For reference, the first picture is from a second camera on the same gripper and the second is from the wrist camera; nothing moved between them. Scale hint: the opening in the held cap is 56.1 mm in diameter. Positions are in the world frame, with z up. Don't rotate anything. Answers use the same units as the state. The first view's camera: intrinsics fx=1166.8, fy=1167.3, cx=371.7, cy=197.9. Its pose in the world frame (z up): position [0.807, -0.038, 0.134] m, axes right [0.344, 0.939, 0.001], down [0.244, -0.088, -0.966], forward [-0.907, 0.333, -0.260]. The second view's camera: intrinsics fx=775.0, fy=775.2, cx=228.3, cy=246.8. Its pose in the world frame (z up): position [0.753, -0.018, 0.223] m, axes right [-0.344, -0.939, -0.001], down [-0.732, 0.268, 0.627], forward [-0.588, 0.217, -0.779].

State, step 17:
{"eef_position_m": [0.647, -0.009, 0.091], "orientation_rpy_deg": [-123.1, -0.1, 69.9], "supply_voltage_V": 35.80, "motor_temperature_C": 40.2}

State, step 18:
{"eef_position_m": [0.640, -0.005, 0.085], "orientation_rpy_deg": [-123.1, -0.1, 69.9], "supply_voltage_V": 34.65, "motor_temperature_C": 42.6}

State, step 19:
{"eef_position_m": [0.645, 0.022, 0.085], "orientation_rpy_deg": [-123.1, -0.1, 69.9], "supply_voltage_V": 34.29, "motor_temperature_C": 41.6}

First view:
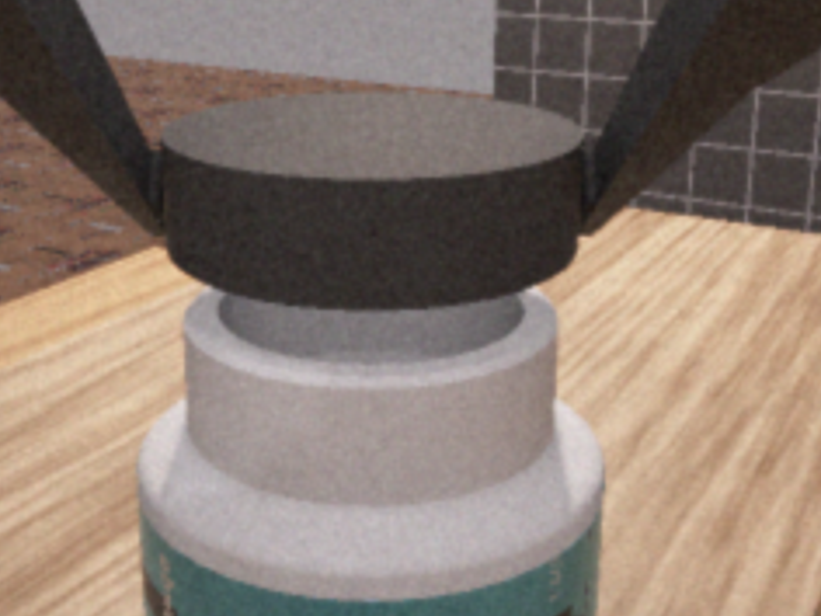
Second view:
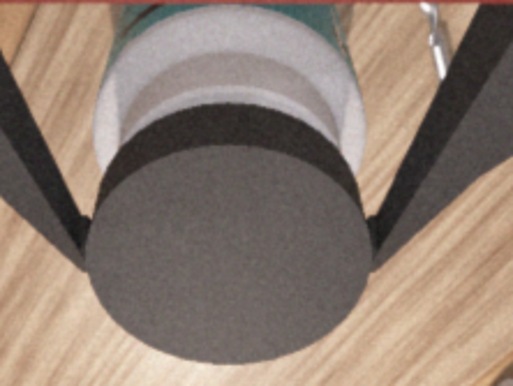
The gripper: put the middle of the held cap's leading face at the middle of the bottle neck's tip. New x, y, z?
[0.645, 0.022, 0.075]

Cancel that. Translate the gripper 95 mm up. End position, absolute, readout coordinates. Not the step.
[0.645, 0.022, 0.180]

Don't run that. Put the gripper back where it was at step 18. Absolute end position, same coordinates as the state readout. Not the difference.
[0.640, -0.005, 0.085]

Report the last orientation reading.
[-123.1, -0.1, 69.9]
